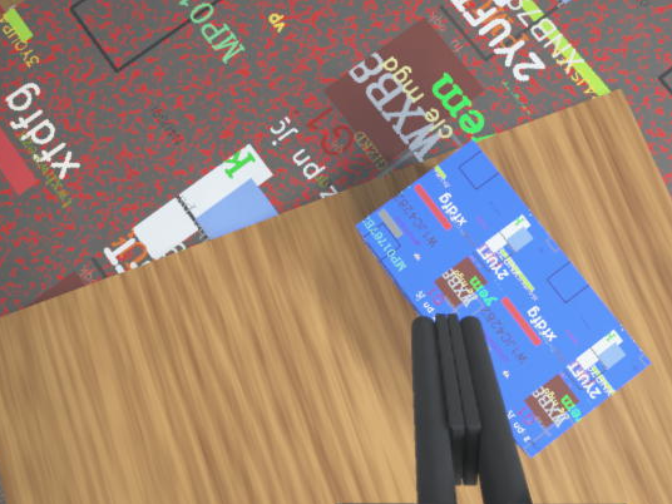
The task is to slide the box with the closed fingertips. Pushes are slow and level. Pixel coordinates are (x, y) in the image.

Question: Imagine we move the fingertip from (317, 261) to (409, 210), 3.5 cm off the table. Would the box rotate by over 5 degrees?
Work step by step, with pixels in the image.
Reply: In the image, it goes mostly right.
The center of mass is at (490, 295).
The push's line passes above the center of mass.
Pushing right, above the center of mass, turns it clockwise.
Answer: Yes
